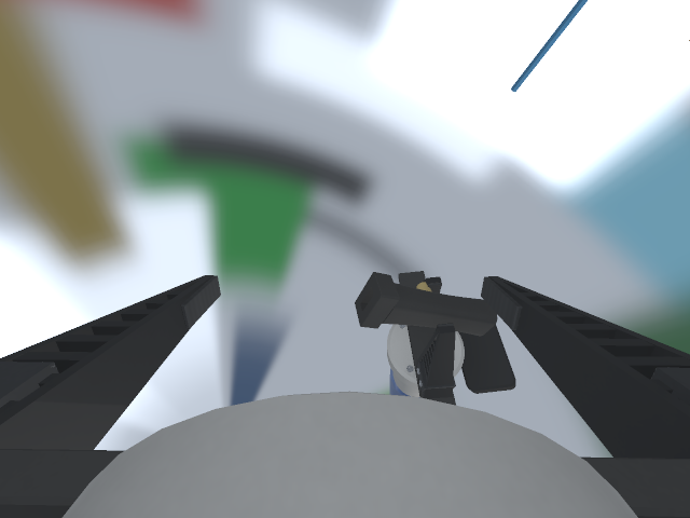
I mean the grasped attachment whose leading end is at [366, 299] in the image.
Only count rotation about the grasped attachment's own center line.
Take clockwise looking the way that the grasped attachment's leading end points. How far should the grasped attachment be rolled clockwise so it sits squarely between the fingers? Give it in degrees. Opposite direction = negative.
-16
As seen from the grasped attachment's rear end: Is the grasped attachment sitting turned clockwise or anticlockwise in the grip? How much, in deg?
Clockwise, 16°
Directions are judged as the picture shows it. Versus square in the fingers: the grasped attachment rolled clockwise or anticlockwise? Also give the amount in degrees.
Anticlockwise, 16°
